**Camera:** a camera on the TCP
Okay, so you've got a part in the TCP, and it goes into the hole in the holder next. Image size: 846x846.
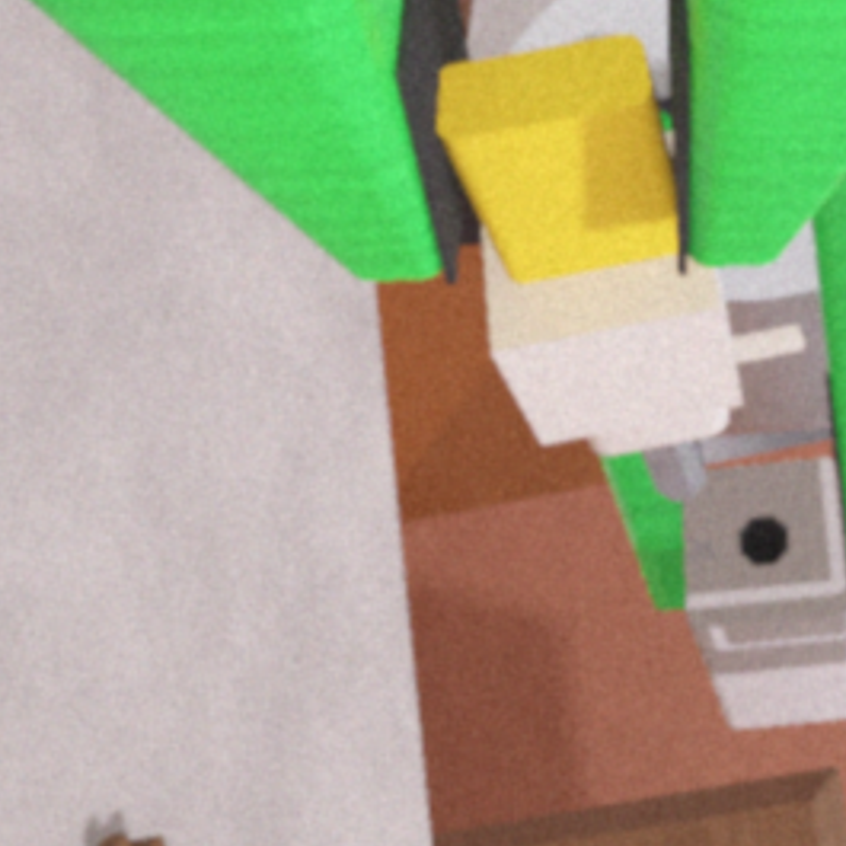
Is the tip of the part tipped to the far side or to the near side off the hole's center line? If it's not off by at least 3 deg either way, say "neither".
neither
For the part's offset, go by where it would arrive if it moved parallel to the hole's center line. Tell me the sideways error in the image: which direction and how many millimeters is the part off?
Left, 6.2 mm
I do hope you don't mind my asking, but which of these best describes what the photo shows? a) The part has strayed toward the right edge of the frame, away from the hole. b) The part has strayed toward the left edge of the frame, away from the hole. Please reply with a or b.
b
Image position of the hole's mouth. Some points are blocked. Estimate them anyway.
[763, 540]
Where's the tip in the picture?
[680, 477]
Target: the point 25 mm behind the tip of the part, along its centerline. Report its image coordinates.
[640, 364]
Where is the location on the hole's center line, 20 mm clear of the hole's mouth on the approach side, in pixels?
[747, 463]
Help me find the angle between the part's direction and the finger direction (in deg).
8 deg
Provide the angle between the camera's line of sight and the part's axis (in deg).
21 deg
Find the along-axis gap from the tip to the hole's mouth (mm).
18.8 mm
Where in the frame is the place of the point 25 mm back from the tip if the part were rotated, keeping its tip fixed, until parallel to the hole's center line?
[640, 353]
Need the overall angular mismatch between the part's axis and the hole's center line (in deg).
2 deg
